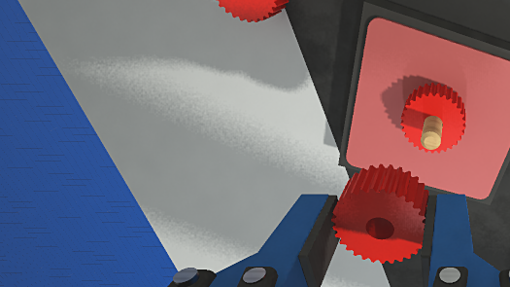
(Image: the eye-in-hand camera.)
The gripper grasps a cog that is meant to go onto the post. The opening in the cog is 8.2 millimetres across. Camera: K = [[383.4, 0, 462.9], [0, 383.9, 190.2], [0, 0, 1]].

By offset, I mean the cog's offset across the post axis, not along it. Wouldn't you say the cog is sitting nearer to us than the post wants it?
No

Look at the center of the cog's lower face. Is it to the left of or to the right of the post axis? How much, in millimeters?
Left, 10.0 mm

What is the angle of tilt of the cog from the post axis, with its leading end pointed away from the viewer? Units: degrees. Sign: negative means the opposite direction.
0.2

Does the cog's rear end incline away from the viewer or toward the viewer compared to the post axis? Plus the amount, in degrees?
Toward, 0.2°
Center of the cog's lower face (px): (387, 202)
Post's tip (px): (430, 142)
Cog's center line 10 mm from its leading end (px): (382, 221)
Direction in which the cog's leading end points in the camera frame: [0.01, -0.55, 0.83]
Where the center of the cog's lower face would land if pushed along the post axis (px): (402, 149)
